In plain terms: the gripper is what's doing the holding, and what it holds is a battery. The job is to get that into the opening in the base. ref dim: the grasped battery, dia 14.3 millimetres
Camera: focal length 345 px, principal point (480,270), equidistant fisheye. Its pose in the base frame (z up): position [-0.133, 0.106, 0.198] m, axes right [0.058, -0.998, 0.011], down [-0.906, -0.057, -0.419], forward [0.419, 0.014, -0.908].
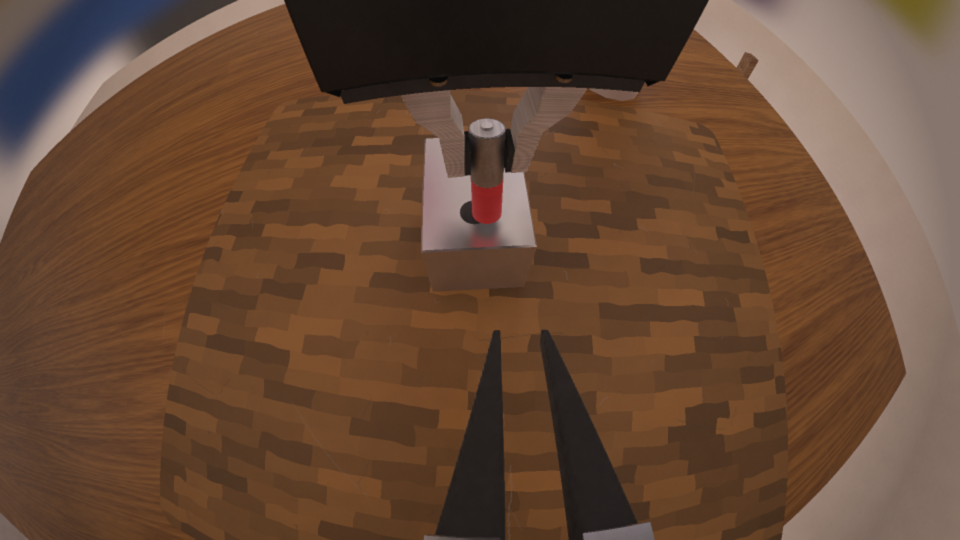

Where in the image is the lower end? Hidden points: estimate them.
(487,213)
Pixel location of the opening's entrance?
(474,211)
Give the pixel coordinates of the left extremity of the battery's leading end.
(472,213)
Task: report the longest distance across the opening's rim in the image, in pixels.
29 px
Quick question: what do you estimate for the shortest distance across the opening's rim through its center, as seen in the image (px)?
24 px
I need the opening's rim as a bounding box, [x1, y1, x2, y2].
[459, 200, 488, 224]
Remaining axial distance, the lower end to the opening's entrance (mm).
6.2 mm
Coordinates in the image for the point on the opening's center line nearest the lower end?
(474,204)
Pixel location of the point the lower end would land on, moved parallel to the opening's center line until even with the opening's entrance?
(486,220)
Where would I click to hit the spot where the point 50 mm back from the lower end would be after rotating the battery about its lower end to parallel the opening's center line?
(490,138)
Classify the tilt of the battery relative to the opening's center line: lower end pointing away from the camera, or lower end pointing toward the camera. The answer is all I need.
toward
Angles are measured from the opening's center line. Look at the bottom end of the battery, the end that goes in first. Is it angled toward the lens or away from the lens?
toward
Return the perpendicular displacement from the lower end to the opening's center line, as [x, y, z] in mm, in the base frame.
[4.5, 6.5, 0.0]
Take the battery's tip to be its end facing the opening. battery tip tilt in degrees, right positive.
2
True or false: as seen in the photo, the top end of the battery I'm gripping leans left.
True
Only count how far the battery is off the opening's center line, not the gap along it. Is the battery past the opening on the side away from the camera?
No
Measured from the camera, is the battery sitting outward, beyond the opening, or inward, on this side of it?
Inward
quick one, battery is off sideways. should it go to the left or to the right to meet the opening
to the left
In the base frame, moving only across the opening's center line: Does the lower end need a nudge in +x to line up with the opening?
yes
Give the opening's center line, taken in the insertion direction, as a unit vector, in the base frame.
[0.00, 0.00, -1.00]
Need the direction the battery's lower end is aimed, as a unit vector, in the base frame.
[-0.13, -0.03, -0.99]
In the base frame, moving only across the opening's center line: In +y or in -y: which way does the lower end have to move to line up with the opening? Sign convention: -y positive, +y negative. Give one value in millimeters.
-6.5
